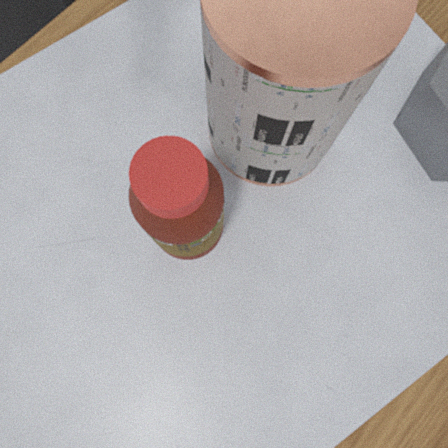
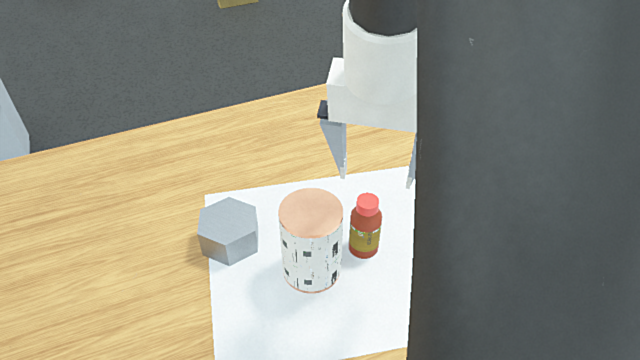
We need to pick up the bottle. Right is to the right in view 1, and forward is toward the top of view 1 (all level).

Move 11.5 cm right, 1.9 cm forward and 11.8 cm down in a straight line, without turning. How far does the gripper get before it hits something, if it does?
About 6.7 cm
